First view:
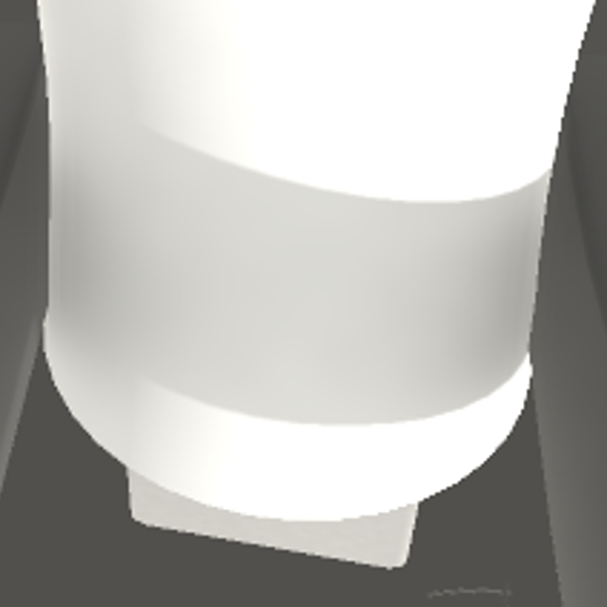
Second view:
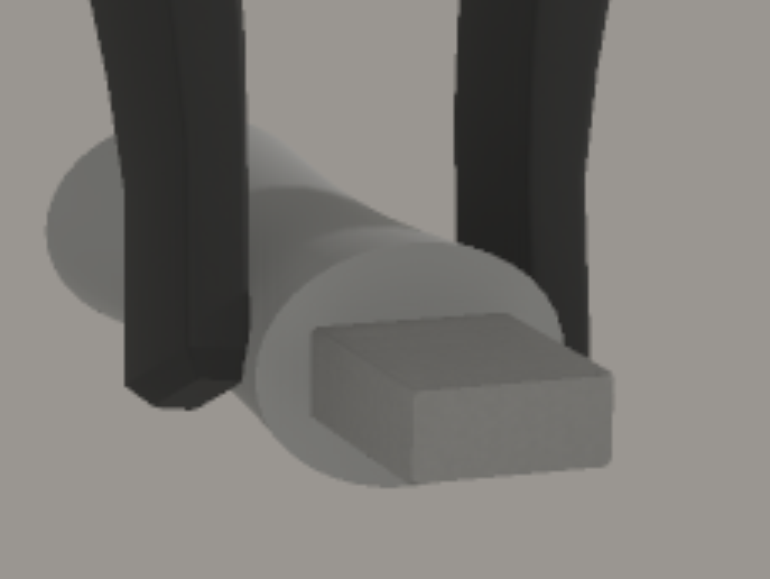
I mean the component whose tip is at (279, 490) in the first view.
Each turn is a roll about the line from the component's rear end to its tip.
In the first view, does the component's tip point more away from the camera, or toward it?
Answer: away
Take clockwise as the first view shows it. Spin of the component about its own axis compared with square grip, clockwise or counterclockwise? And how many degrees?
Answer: 8° clockwise
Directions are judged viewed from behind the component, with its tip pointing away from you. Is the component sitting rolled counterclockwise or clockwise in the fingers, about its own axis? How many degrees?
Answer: 8° clockwise
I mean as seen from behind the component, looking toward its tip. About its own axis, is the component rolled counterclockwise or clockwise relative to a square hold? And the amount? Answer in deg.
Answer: 8° clockwise
